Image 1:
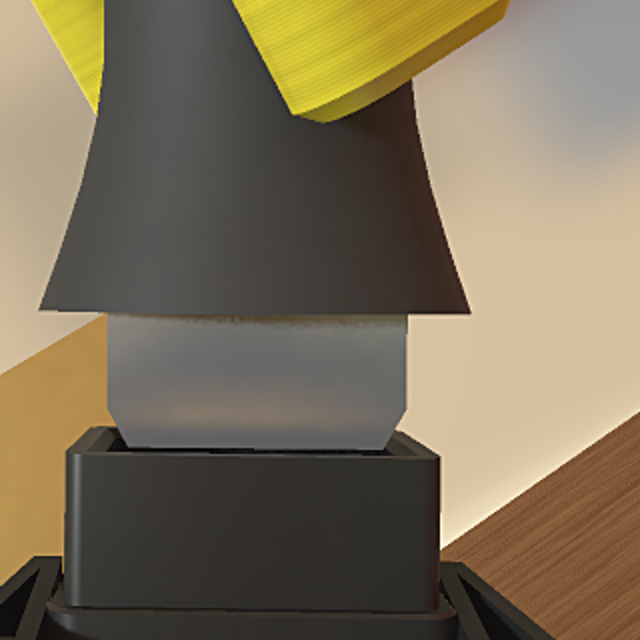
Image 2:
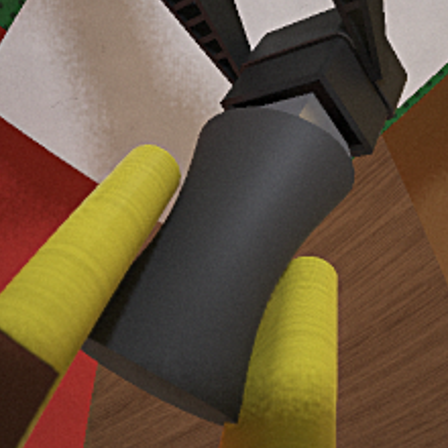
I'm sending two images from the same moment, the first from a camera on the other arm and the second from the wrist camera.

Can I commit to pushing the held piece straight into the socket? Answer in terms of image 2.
Yes. It's lined up and straight, so slide it straight in.
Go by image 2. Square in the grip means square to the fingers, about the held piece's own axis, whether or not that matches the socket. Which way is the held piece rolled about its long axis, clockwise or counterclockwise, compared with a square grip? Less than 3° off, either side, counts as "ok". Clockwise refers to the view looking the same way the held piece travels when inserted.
clockwise
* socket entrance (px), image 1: [249, 440]
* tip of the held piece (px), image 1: [252, 438]
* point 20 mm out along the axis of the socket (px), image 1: [251, 239]
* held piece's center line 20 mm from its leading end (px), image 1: [254, 236]
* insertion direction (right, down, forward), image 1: [-0.01, 1.00, 0.01]
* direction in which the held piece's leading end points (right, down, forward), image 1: [-0.01, 1.00, 0.02]
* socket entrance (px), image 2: [293, 126]
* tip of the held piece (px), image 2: [292, 127]
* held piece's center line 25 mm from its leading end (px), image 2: [246, 205]
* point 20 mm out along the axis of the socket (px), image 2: [258, 187]
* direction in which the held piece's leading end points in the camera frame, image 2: [0.40, -0.66, 0.63]
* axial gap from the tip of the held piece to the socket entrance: 0.3 mm
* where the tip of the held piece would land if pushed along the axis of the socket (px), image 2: [292, 126]
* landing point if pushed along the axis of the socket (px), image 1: [252, 440]
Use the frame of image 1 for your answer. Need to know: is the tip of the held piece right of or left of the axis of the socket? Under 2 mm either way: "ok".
ok
